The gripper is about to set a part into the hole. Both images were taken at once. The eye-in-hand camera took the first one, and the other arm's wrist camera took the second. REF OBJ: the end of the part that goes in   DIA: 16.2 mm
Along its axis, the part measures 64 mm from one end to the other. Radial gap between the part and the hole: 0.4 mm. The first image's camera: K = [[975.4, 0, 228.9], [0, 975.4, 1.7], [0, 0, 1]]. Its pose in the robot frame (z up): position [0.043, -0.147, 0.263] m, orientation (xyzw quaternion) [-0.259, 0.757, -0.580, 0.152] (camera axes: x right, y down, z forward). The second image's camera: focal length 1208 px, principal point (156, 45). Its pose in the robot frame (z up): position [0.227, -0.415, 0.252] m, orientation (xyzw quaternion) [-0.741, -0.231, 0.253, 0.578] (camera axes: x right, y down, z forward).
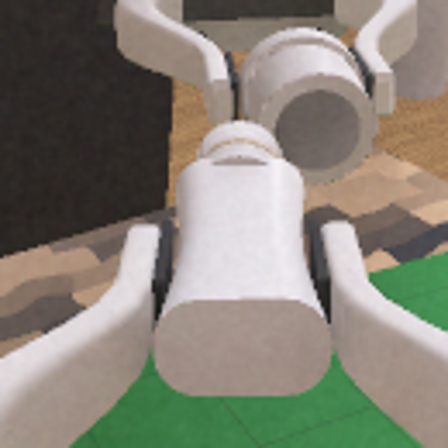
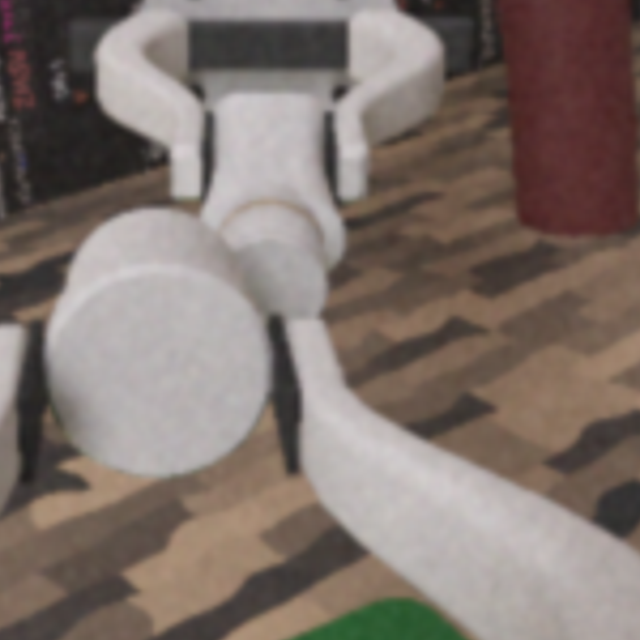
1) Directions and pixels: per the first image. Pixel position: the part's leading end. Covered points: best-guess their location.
(239, 160)
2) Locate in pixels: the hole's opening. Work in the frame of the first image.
(317, 131)
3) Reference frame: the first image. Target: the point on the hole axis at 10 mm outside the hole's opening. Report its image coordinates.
(327, 153)
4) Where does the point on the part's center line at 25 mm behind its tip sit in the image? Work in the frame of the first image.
(240, 216)
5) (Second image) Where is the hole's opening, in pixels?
(156, 292)
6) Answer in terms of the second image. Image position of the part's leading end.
(270, 289)
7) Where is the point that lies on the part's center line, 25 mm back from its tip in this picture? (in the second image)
(269, 213)
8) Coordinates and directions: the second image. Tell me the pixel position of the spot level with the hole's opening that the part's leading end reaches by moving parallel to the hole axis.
(274, 306)
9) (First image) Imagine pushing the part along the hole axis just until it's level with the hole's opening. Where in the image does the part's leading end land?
(236, 147)
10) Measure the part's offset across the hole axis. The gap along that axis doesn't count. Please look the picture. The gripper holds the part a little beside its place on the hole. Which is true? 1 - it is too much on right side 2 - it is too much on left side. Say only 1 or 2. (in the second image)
1
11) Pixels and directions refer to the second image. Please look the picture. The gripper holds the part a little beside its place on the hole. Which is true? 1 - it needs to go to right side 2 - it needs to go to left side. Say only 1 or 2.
2
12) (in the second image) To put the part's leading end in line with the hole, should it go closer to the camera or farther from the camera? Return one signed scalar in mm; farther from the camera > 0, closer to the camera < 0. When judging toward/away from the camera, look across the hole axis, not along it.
-4
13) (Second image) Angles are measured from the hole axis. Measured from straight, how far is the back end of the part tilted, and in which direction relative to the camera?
5°, toward the camera
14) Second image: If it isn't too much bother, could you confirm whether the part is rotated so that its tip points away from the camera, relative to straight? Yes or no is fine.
Yes
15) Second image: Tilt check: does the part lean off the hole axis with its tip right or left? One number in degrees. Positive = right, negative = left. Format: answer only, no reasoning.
-6
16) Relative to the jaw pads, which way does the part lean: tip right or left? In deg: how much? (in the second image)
0 degrees
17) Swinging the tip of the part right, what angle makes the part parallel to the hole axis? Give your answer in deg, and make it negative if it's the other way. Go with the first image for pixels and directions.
-4
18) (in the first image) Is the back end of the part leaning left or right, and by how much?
Left, 4°
